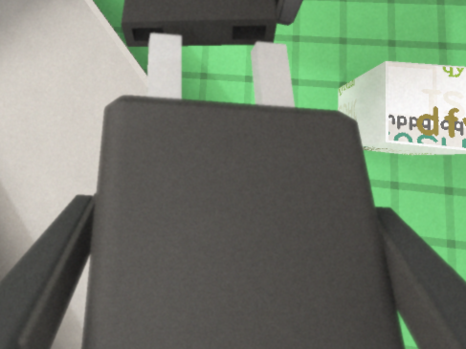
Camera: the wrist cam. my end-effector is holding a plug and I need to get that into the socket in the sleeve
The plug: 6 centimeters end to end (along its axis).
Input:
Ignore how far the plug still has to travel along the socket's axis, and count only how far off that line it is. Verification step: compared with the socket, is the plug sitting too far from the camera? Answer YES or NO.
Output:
NO

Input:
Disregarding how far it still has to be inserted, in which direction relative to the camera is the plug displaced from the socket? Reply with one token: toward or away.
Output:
toward

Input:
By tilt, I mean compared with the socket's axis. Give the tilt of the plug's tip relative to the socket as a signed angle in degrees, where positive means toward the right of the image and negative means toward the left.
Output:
-2°

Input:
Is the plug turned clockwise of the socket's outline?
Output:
Yes.

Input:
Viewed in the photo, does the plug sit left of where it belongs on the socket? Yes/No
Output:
No

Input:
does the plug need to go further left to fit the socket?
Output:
yes

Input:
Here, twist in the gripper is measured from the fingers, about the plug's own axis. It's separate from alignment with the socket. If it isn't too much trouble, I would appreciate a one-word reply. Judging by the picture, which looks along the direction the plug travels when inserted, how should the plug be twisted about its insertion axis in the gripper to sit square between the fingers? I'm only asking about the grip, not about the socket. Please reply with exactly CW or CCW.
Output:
CCW

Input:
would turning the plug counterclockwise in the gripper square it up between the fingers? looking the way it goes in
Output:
yes

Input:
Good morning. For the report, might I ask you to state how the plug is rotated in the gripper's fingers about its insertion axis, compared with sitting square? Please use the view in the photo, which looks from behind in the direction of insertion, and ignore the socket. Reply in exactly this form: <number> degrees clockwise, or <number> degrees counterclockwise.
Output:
13 degrees clockwise

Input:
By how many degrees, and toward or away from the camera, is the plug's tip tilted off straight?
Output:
6 degrees, toward the camera.

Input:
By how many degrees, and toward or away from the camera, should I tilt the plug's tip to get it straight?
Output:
6 degrees, away from the camera.

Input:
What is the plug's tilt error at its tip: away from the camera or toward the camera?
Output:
The tip is off by 6° toward the camera.
